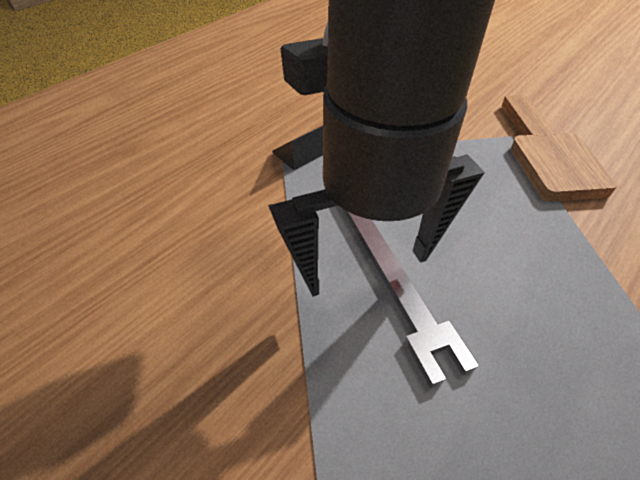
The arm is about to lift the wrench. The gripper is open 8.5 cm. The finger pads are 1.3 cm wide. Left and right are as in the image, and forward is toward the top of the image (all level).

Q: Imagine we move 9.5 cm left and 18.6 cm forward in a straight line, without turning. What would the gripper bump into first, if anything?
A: The wedge
